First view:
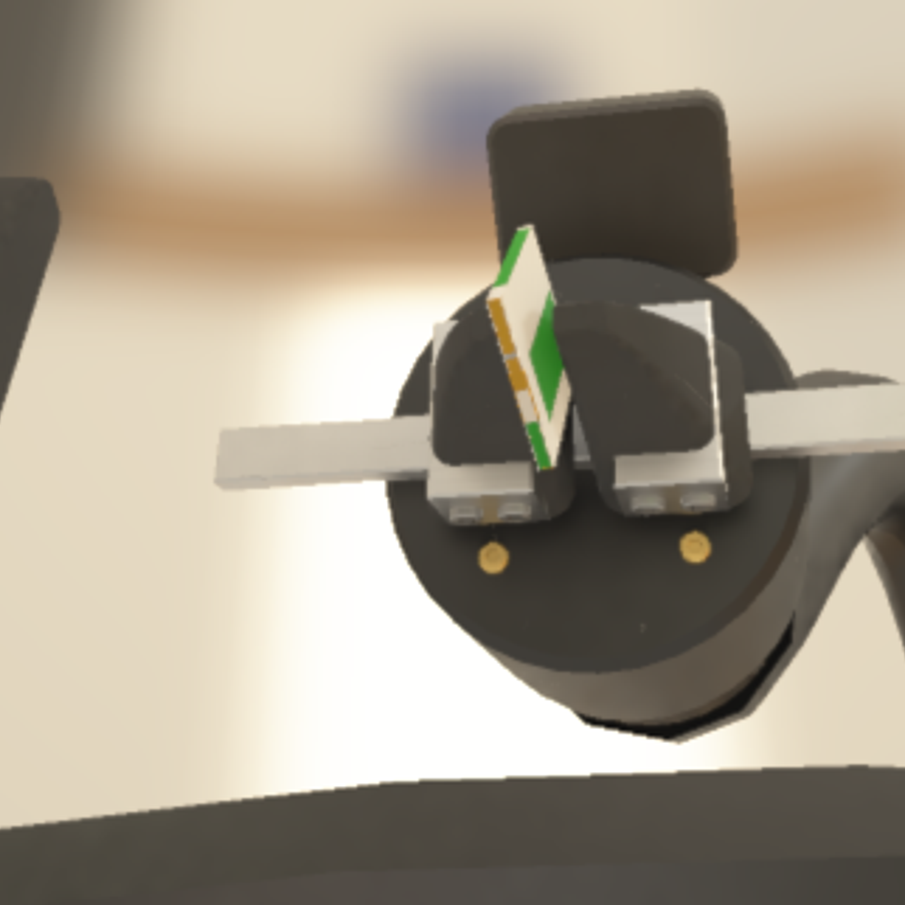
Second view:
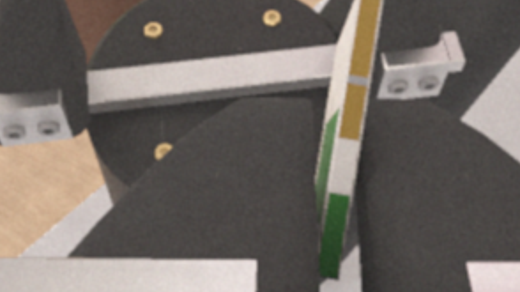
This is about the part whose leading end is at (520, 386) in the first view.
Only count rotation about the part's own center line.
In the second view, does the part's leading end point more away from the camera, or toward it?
away
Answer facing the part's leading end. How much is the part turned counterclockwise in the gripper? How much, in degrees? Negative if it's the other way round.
9
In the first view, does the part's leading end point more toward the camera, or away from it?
toward
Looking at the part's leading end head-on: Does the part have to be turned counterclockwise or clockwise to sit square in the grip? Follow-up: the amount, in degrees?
clockwise, 9 deg
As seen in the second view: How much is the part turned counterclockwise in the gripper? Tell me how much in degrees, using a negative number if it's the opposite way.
-9
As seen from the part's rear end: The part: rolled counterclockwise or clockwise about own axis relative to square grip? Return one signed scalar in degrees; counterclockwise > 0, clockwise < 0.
-9
